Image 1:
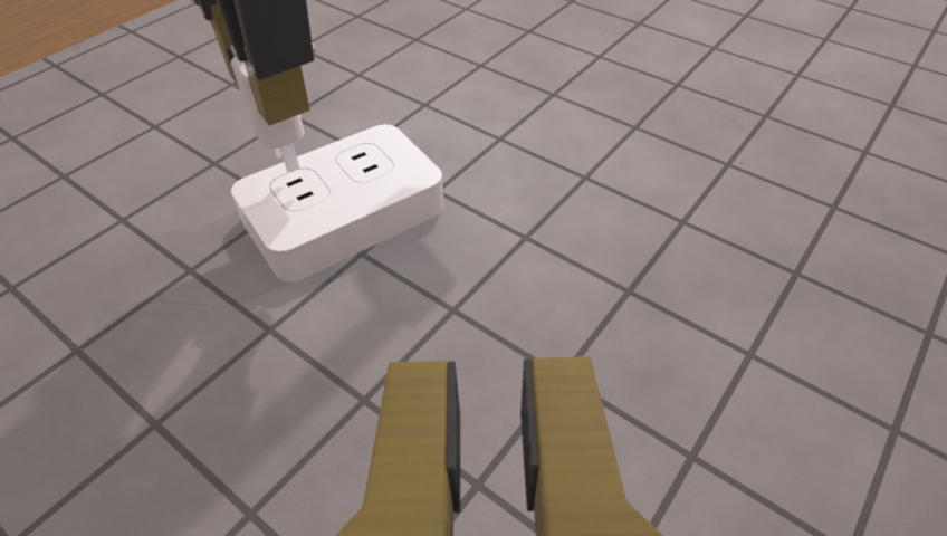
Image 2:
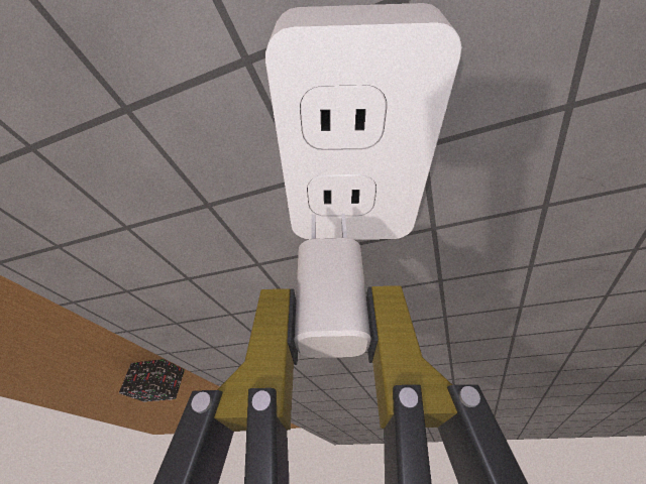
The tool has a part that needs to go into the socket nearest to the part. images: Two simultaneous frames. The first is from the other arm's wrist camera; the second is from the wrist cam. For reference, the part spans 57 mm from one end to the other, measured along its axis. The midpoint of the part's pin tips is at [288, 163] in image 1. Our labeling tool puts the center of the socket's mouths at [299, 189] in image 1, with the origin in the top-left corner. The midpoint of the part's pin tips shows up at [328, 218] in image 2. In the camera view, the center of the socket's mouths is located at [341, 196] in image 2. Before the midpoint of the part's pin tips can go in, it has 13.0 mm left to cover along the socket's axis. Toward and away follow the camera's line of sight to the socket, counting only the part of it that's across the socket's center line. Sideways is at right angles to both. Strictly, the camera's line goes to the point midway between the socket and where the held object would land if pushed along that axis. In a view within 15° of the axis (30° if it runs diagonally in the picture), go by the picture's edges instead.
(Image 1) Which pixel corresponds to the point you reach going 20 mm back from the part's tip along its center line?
[278, 130]

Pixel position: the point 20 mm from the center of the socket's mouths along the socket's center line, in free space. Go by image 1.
[290, 157]

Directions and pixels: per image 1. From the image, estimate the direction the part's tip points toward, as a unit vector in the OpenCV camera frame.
[0.00, 0.64, 0.77]

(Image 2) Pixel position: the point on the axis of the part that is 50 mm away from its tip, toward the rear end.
[332, 327]

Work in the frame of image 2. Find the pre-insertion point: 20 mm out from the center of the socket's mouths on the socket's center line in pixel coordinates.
[342, 229]

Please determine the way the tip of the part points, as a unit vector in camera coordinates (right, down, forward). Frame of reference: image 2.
[-0.01, -0.77, 0.64]

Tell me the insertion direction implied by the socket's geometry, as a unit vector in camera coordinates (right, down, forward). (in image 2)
[0.02, -0.76, 0.65]

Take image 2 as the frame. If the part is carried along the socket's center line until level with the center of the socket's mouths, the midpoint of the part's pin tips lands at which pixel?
[328, 198]

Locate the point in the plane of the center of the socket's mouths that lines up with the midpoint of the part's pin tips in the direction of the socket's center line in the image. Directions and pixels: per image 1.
[293, 183]

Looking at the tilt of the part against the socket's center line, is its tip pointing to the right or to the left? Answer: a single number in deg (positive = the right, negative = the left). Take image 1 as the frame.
0

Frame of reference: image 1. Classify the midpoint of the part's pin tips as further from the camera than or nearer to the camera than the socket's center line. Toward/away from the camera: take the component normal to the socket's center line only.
Further

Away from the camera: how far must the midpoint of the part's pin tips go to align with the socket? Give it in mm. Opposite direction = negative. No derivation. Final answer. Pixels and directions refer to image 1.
-6

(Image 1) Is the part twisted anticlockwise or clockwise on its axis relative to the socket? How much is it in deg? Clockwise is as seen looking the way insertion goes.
0 deg
